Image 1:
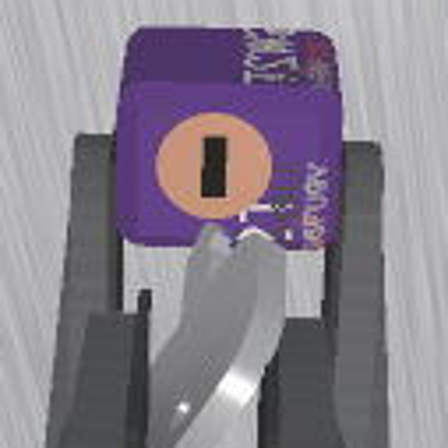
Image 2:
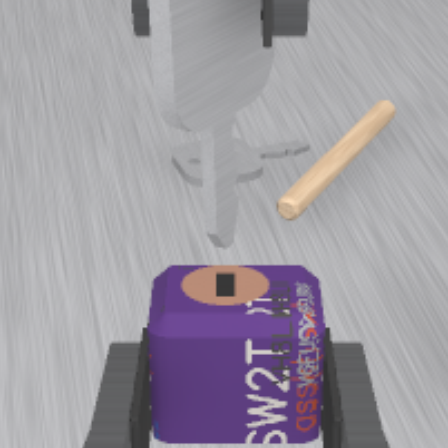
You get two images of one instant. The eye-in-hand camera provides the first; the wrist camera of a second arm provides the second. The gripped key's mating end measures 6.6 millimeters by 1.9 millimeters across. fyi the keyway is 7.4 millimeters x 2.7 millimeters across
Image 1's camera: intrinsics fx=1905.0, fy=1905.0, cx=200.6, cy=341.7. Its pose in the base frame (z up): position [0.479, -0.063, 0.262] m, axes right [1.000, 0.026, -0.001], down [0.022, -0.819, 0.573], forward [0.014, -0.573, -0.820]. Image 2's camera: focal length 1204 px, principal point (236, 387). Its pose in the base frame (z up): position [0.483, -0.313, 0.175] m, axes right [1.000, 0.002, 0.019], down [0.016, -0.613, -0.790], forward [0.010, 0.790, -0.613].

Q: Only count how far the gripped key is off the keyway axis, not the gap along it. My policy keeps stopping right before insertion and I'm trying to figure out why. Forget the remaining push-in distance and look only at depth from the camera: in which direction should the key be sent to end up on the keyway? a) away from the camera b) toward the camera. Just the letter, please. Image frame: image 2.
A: a
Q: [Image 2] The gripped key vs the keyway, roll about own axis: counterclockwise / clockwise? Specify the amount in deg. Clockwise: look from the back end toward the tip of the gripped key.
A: 30.1° clockwise
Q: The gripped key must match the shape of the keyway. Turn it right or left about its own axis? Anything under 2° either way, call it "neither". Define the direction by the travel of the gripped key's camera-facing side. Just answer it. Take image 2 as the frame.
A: Right
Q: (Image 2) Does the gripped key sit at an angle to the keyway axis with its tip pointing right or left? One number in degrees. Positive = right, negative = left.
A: 1.4
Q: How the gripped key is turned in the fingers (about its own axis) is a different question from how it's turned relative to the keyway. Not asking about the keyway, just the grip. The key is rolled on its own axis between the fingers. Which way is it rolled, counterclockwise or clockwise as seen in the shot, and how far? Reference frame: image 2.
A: Clockwise, 30.1°
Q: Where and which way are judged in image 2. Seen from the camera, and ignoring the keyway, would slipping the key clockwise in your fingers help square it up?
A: No
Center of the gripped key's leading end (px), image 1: (211, 231)
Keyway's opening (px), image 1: (214, 166)
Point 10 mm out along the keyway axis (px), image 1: (213, 205)
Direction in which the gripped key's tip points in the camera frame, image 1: [0.04, -0.48, 0.87]
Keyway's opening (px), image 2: (225, 284)
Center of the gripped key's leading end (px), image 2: (224, 244)
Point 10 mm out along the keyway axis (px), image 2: (225, 220)
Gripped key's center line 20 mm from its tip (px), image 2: (219, 103)
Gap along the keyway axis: 8.2 mm
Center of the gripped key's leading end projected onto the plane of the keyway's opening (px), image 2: (224, 297)
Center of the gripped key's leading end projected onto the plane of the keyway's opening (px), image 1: (212, 199)
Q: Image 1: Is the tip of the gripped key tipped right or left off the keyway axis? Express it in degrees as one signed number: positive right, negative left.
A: 1.4
